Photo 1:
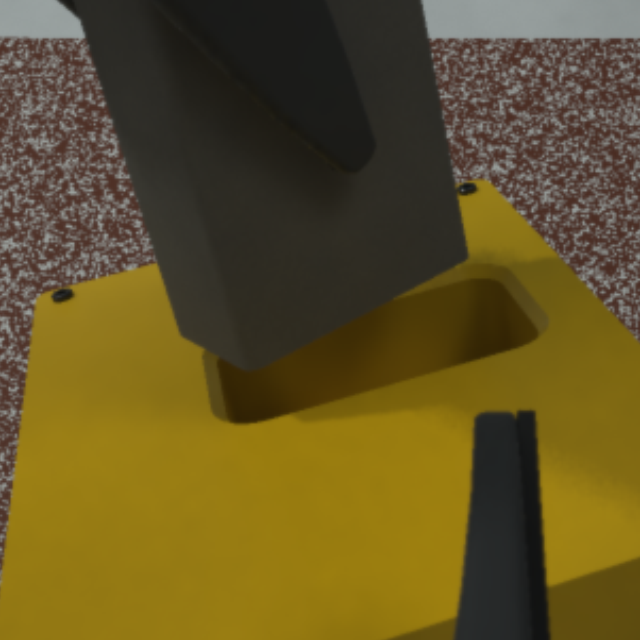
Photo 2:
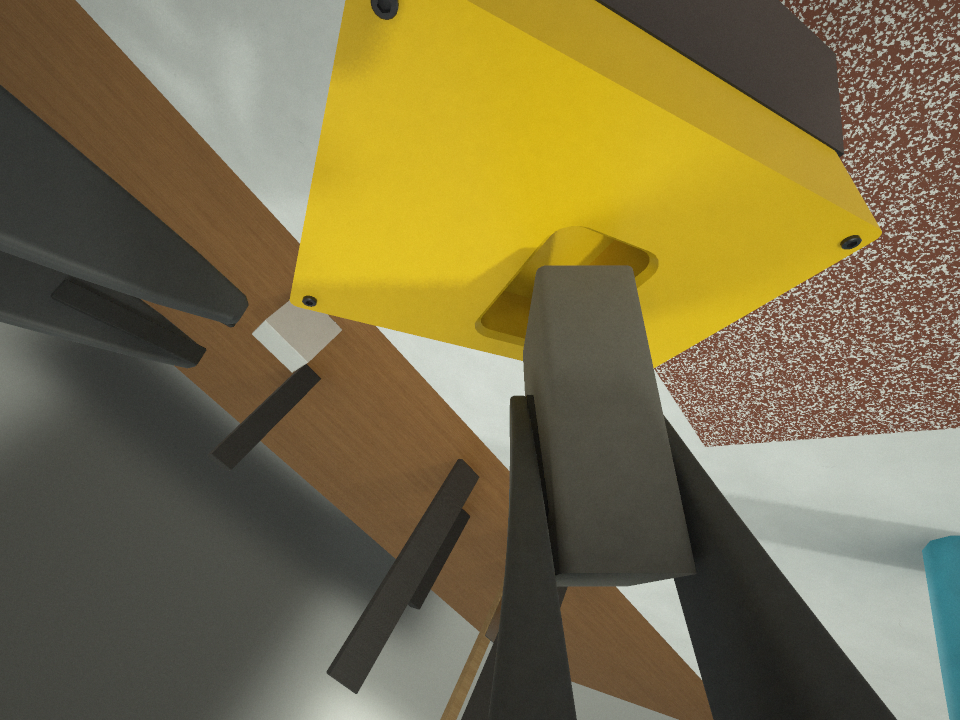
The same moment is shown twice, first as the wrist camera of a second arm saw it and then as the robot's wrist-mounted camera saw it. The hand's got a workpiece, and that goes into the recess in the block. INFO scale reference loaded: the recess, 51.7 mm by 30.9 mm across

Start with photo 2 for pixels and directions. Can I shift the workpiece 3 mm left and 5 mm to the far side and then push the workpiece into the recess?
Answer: No. Twist the workpiece 26° clockwise, as seen from its back end. Then make that move, and slide it straight in.
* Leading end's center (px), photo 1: (327, 293)
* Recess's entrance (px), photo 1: (371, 336)
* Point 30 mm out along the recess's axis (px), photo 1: (331, 168)
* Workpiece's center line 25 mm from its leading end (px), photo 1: (291, 148)
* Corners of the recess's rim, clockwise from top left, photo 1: (210, 339), (491, 262), (547, 333), (227, 425)
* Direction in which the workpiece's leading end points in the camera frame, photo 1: [0.17, 0.87, 0.46]
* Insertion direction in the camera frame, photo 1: [0.17, 0.87, 0.46]
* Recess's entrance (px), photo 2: (557, 300)
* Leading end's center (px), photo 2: (570, 318)
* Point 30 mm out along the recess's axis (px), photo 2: (567, 391)
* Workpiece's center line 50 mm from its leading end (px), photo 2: (591, 502)
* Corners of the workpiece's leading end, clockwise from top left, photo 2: (537, 265), (635, 265), (594, 356), (522, 356)
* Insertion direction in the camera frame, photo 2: [0.00, -0.87, 0.49]
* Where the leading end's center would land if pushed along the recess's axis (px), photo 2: (567, 289)
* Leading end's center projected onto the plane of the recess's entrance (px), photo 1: (340, 346)
